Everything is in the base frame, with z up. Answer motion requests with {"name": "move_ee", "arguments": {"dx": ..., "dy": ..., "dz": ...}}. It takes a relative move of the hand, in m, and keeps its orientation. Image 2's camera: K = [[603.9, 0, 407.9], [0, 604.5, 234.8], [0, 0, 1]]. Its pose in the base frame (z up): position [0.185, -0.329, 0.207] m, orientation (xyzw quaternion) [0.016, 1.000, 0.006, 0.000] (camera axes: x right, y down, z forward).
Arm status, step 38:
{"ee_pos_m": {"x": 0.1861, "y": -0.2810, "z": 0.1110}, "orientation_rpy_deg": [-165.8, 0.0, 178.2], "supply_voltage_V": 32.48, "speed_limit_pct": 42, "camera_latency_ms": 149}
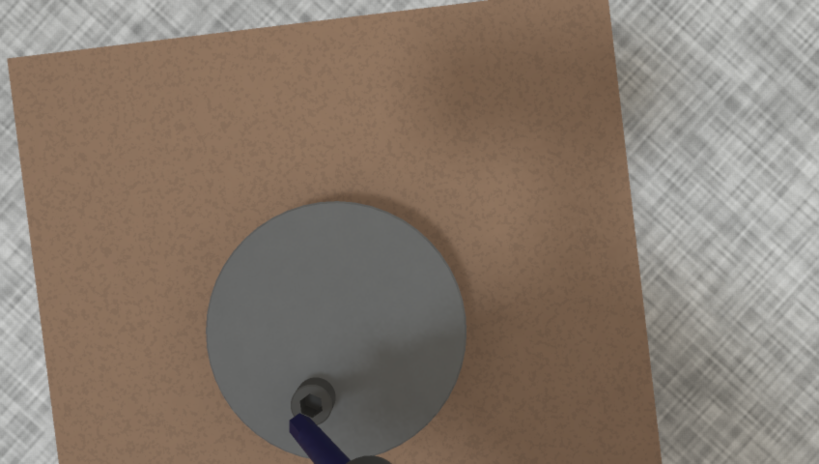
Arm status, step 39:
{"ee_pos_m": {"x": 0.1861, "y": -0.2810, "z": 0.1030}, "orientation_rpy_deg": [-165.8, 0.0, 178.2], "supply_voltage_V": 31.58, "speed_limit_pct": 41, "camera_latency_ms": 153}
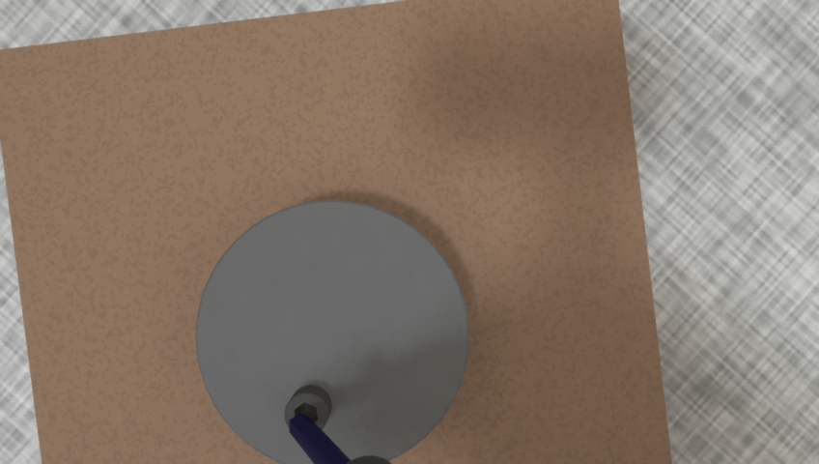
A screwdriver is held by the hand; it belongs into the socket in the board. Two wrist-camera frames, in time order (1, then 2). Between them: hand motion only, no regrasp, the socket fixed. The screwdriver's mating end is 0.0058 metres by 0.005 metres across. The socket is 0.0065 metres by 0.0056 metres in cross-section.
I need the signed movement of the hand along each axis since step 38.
{"x": 0.0000, "y": 0.0000, "z": -0.0080}
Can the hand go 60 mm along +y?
{"name": "move_ee", "arguments": {"dx": 0.0000, "dy": 0.0600, "dz": 0.0000}}
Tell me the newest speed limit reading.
41%
